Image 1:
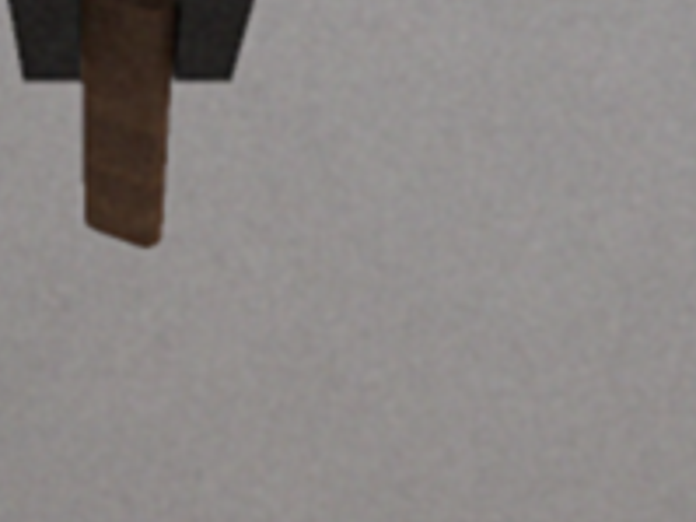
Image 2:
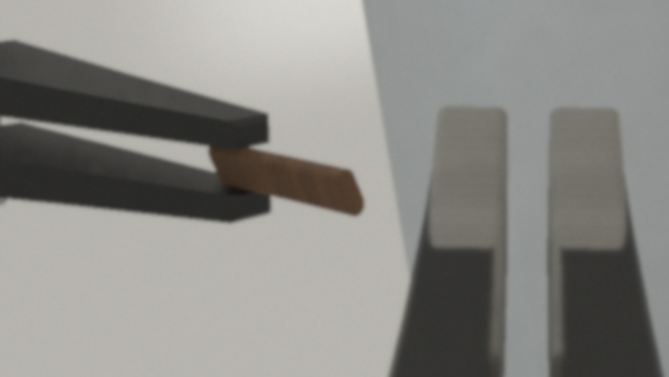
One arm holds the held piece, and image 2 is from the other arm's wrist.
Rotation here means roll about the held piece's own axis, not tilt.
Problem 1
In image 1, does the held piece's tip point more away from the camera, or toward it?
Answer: Away
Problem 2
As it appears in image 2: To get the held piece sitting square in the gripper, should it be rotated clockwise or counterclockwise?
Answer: Clockwise
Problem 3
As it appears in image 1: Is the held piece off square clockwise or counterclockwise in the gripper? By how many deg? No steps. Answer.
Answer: Clockwise, 25.4 deg
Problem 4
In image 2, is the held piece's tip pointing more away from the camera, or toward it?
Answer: Toward
